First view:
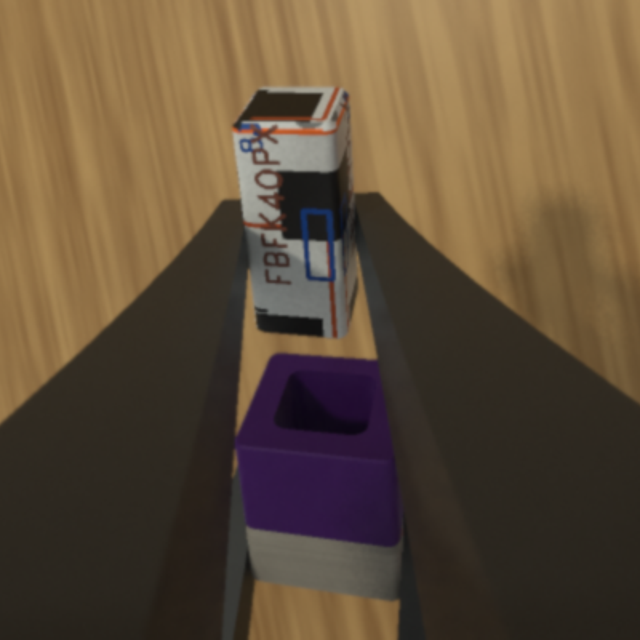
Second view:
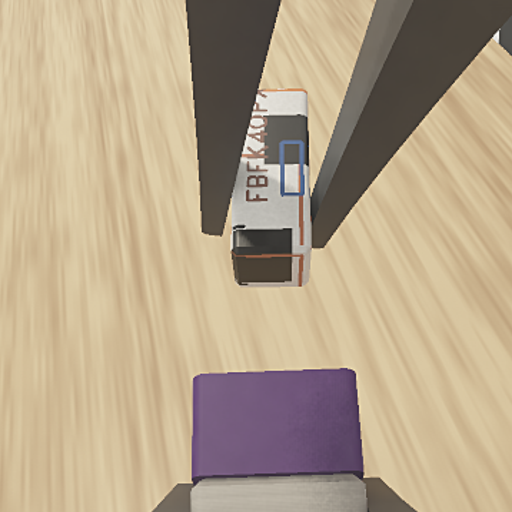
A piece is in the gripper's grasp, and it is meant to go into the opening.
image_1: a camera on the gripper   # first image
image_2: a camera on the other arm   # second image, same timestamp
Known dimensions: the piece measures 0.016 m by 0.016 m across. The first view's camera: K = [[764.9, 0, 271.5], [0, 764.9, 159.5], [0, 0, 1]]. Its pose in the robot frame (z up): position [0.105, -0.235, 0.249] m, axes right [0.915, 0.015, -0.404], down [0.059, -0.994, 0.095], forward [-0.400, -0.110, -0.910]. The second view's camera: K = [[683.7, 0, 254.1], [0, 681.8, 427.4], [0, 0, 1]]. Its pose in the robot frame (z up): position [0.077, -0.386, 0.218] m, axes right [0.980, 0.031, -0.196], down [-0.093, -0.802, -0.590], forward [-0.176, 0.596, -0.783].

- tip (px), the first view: (309, 310)
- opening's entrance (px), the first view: (326, 400)
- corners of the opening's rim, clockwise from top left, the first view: (291, 369), (378, 375), (366, 436), (270, 427)
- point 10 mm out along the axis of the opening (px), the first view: (322, 358)
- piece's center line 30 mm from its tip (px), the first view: (296, 158)
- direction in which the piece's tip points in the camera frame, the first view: [0.09, 0.90, 0.43]
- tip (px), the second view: (271, 270)
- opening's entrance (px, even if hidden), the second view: (274, 403)
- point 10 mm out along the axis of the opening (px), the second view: (273, 359)
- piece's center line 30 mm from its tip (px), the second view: (270, 148)
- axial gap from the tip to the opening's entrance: 26 mm
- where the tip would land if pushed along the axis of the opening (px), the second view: (275, 385)
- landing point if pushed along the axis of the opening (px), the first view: (319, 429)

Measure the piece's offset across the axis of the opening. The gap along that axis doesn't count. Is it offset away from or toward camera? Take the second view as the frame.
Toward

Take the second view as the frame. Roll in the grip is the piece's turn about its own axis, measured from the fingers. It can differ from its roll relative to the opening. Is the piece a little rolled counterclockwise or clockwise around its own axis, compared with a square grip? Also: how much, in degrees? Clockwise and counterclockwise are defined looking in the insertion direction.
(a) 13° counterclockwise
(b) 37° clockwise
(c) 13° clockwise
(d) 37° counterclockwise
c

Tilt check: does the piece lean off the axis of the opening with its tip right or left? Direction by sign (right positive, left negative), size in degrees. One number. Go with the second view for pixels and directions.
-2

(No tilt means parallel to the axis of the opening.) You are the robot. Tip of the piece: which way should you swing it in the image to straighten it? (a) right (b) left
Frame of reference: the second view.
a

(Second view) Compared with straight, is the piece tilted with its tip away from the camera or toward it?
It's tilted with its tip away from the camera.

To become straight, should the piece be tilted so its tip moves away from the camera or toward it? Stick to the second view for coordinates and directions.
It should be tilted so its tip moves toward the camera.

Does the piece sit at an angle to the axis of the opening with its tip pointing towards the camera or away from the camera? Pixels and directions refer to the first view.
away

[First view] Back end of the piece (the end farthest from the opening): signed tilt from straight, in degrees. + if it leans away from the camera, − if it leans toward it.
-5°

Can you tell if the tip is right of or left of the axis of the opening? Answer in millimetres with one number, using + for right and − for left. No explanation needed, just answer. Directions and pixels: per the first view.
-2

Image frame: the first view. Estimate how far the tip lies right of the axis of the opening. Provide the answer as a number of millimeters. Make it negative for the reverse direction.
-2
